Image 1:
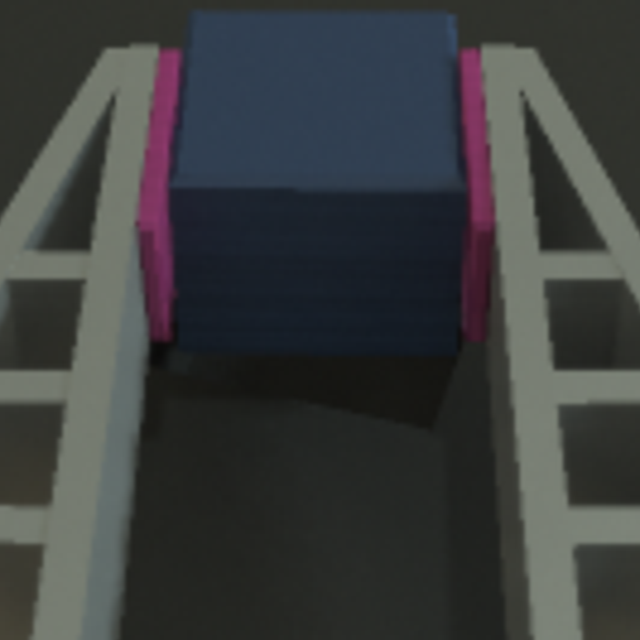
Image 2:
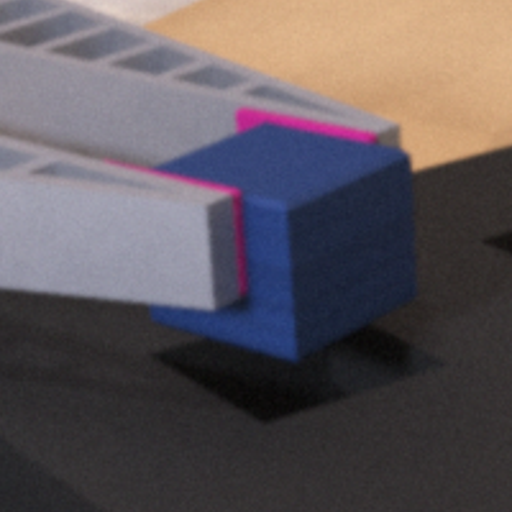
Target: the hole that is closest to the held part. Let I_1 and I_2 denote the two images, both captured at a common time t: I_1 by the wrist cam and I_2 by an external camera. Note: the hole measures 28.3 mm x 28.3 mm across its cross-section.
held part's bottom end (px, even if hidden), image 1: [319, 266]
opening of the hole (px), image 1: [328, 292]
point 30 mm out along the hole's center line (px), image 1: [325, 41]
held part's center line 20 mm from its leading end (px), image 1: [319, 96]
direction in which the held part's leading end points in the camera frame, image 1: [-0.01, 0.76, 0.65]
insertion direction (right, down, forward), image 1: [0.00, 0.76, 0.65]
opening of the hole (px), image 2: [297, 359]
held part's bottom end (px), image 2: [285, 313]
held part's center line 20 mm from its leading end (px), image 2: [275, 166]
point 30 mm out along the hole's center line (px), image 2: [284, 137]
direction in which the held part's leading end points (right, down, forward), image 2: [0.04, 0.92, 0.39]
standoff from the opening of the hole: 5.7 mm
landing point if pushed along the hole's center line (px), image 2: [287, 353]
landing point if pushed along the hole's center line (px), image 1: [320, 309]

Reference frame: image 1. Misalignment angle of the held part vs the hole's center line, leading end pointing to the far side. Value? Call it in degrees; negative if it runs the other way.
0

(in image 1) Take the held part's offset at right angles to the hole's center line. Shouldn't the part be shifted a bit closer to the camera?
No

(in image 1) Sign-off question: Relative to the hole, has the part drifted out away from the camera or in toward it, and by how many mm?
In toward the camera, 2.2 mm

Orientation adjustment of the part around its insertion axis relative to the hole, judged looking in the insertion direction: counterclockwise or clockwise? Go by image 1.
clockwise
